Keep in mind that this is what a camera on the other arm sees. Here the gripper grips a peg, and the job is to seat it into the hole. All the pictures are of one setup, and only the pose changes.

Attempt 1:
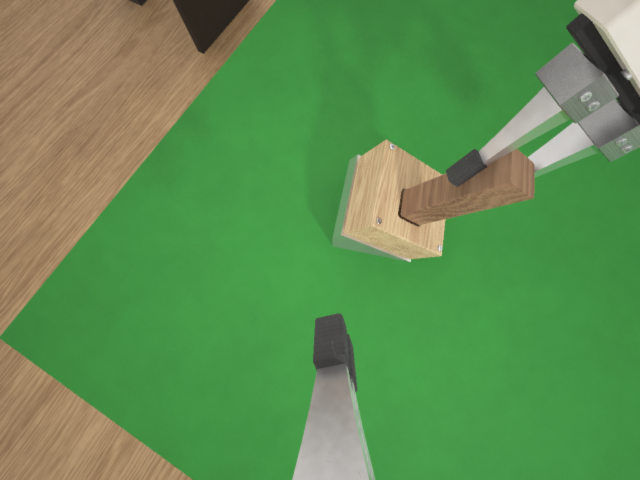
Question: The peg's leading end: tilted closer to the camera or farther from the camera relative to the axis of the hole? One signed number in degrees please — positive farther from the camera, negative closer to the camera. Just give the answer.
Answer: 0
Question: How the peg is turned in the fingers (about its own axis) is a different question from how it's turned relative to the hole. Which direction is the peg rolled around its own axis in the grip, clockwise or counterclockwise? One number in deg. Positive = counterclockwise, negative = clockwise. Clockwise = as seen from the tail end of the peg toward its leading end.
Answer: 0
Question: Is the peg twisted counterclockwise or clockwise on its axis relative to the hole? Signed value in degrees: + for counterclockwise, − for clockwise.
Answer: 0
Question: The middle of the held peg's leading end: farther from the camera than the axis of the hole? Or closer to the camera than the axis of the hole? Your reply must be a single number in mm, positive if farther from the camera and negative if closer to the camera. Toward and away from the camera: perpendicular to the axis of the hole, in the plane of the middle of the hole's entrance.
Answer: 0.0

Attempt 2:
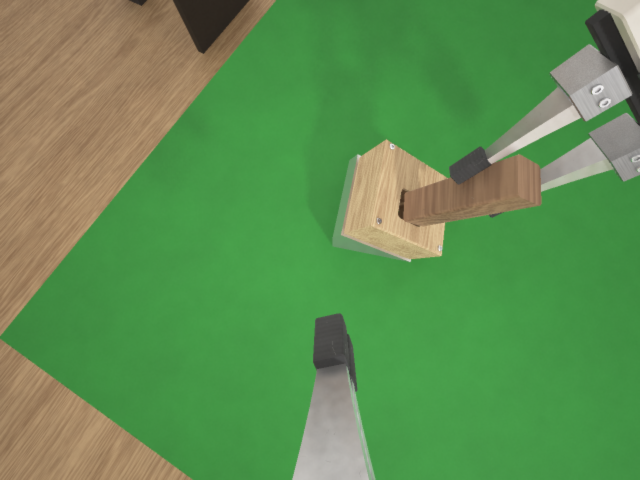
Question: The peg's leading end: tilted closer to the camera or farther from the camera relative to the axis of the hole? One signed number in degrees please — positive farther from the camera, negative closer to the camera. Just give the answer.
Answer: 1
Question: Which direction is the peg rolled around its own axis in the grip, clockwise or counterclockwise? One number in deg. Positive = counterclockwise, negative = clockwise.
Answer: 22
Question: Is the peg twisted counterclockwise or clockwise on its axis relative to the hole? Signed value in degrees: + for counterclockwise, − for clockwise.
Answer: 9
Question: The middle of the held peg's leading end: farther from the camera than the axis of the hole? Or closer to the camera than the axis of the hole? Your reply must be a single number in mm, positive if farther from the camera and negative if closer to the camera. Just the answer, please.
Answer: -2.9

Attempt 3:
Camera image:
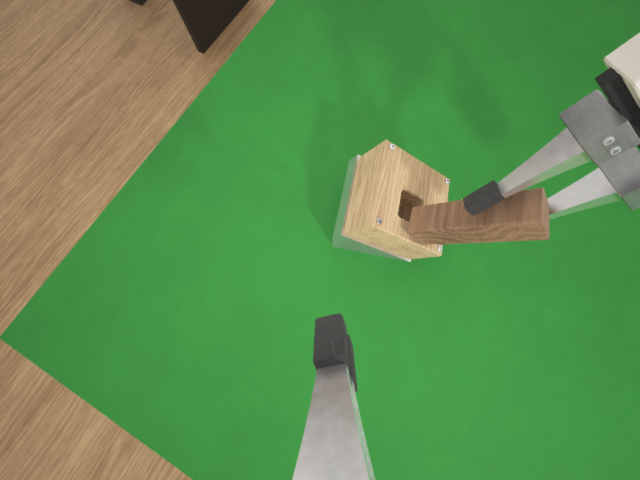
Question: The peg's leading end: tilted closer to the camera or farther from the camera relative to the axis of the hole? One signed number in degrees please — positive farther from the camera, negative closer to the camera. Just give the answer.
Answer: -13
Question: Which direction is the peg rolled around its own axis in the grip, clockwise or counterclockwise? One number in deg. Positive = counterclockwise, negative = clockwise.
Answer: 0
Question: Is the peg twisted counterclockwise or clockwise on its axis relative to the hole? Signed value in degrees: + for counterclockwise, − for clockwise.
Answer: -6
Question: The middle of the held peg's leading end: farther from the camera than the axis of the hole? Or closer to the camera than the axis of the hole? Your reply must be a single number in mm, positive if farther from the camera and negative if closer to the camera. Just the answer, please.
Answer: -4.4

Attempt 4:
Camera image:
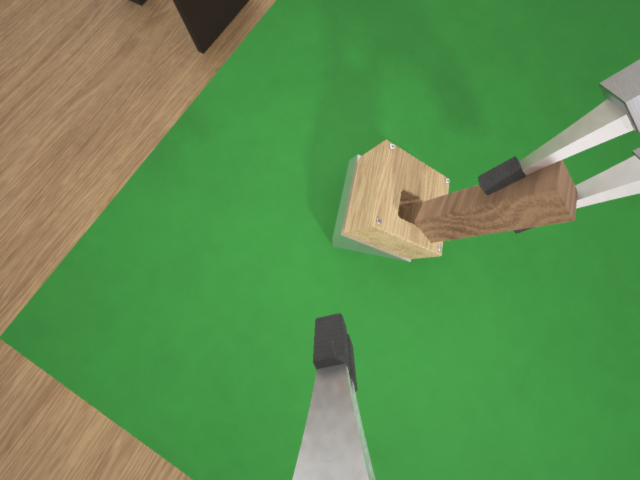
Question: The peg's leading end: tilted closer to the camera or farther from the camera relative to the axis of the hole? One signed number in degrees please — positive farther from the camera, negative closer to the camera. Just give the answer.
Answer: -5
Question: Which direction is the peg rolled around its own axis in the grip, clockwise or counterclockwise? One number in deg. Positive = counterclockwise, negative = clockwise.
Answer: 0
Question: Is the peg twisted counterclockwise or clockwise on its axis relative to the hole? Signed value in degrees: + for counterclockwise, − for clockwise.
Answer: -22
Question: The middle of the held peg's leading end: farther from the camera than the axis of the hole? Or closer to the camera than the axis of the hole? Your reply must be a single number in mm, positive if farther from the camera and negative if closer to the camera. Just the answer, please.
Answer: -9.0

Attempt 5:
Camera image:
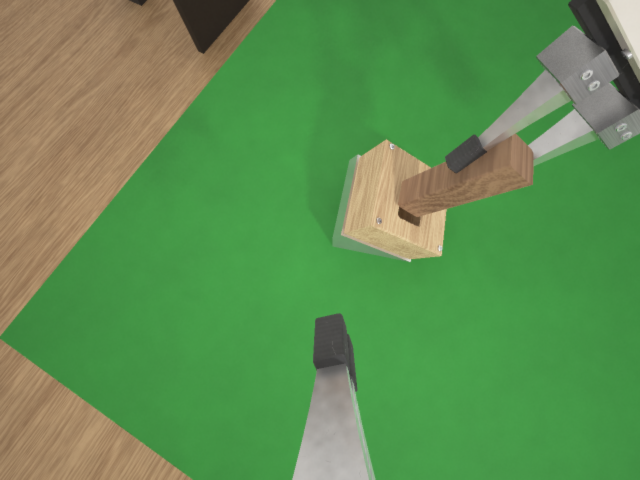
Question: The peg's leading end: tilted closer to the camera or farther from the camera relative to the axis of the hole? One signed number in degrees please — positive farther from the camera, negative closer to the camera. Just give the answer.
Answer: -2
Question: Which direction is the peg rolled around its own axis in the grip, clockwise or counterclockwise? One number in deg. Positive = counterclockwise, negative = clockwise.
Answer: 0
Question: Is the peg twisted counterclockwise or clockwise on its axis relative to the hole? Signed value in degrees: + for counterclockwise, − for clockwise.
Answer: -3
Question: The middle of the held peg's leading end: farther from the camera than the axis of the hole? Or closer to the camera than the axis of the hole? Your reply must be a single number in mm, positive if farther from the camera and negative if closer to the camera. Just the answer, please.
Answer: -1.2

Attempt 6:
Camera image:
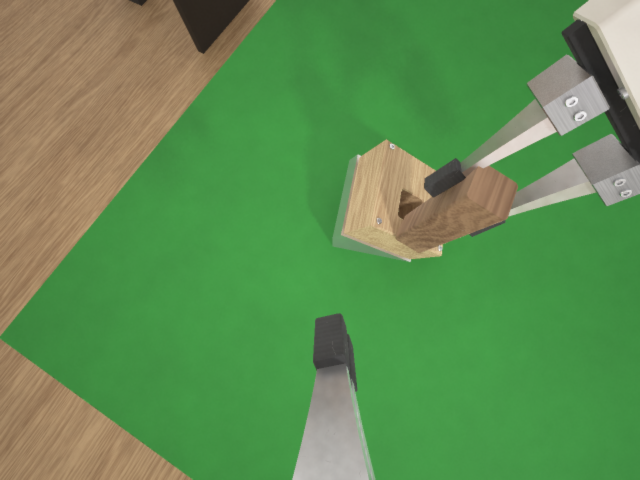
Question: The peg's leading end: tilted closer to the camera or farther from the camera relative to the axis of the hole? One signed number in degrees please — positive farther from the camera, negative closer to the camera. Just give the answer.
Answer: 16
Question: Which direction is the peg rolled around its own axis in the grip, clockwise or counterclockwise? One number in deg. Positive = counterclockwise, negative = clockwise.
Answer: 1
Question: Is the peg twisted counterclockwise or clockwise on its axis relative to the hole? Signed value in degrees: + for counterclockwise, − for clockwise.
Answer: -17
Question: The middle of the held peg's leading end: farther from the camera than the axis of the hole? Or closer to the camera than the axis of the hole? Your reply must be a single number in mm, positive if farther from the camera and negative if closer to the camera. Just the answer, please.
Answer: -11.9

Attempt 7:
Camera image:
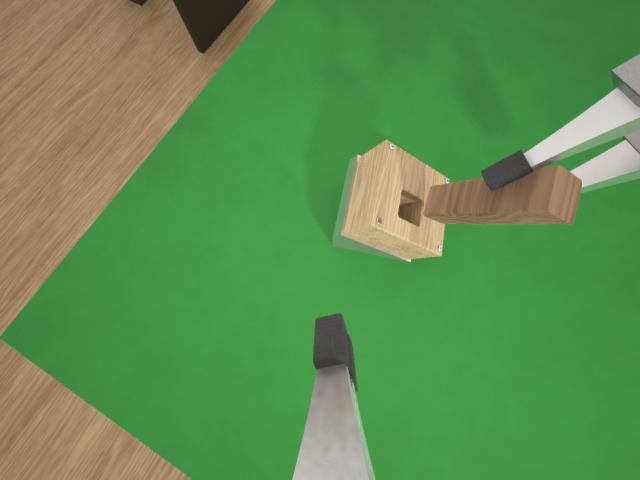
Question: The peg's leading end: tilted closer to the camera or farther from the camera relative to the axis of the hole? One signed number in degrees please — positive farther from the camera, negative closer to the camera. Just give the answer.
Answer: 8
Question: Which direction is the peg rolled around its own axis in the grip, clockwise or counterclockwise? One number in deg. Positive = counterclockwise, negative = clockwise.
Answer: 9
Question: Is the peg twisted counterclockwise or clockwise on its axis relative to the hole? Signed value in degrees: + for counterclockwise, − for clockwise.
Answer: 3
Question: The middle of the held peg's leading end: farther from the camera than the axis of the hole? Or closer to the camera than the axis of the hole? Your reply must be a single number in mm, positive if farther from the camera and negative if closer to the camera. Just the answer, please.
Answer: 4.8

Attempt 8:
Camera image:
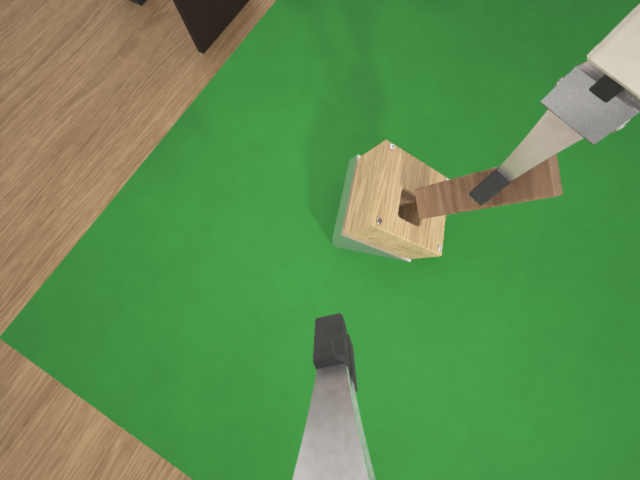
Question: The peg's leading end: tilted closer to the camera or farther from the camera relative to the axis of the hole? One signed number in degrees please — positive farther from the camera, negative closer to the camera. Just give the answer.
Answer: -9
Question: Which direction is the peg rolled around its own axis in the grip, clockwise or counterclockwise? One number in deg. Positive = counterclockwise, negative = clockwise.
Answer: -18
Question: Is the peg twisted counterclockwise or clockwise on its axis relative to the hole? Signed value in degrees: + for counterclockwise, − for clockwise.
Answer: 29
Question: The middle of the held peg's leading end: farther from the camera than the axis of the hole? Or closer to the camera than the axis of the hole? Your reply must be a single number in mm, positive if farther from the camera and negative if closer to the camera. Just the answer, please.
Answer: 3.9
